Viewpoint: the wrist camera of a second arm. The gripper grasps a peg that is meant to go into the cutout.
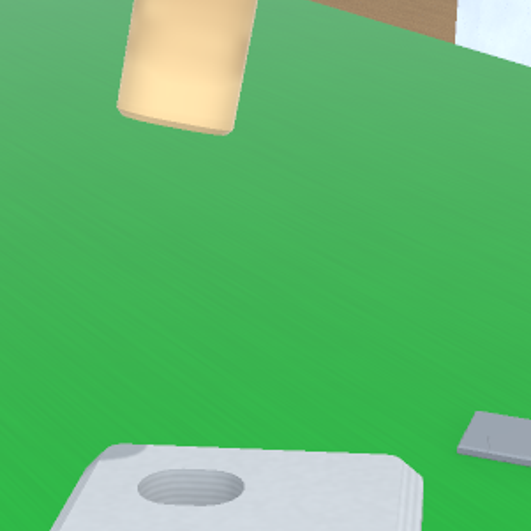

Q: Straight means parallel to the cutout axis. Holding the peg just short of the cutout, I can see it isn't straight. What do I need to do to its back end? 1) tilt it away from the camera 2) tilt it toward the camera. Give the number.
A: 2
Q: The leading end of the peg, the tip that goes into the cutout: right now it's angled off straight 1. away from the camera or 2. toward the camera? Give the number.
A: 2
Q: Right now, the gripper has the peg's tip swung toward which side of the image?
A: Left
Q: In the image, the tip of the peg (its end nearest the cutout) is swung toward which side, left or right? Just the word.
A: left
